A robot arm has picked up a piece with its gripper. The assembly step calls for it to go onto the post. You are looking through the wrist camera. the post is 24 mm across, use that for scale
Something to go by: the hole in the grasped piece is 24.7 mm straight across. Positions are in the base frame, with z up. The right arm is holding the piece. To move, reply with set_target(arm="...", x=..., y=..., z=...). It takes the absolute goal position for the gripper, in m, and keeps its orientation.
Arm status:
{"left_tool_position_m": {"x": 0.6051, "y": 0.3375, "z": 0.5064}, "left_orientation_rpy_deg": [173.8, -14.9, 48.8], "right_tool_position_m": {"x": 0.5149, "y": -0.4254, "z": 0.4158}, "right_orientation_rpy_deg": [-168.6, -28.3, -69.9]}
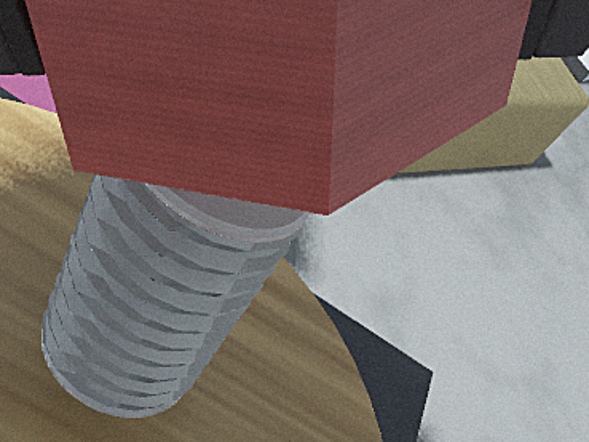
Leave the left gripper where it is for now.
set_target(arm="left", x=0.6051, y=0.3375, z=0.5064)

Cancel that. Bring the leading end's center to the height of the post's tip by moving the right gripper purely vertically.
set_target(arm="right", x=0.5149, y=-0.4254, z=0.4051)
